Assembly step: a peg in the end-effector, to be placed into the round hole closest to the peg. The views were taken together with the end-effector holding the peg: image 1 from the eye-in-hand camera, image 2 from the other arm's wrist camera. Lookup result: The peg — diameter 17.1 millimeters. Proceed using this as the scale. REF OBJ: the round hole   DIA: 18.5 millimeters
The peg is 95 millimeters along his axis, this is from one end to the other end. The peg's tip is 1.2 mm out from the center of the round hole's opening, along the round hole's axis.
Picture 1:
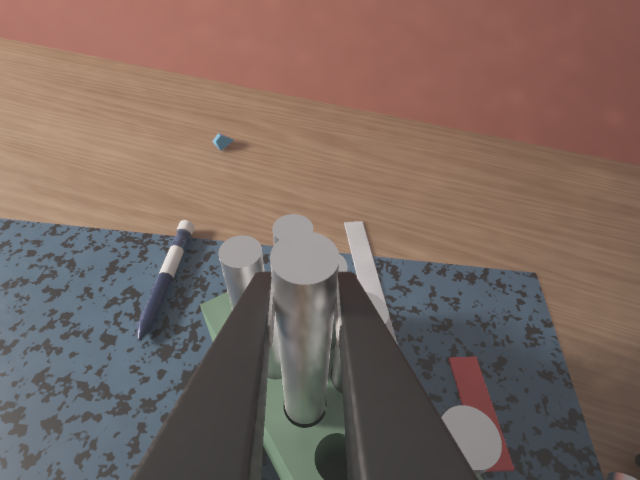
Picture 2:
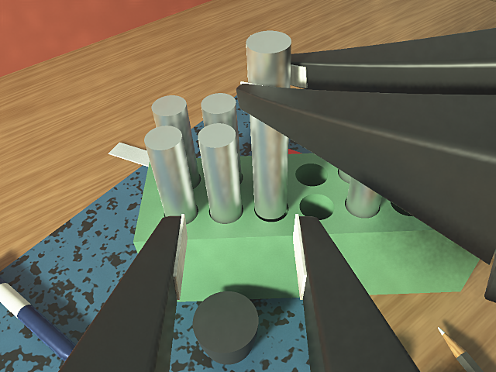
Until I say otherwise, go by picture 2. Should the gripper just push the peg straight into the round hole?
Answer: Yes. It's lined up and straight, so guide it straight in.

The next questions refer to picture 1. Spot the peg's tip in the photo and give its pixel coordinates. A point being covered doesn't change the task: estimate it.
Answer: x=304, y=403

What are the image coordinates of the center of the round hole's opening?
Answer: x=305, y=405

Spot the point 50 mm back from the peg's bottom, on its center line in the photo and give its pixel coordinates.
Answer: x=304, y=346

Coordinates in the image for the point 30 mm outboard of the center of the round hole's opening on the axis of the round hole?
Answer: x=305, y=374

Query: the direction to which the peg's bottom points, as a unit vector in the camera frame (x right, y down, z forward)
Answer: [-0.01, 0.67, 0.74]

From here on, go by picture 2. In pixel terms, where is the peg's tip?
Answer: x=270, y=206

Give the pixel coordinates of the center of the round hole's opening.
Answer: x=271, y=208

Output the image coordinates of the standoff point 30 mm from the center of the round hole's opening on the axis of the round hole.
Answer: x=270, y=168

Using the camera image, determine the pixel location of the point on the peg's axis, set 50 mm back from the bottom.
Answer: x=269, y=134

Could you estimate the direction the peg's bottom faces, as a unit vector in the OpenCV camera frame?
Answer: [0.05, 0.69, 0.73]

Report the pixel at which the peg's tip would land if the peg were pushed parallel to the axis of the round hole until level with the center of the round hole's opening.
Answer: x=270, y=208

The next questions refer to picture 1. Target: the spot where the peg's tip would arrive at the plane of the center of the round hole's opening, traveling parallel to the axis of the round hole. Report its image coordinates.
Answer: x=304, y=404
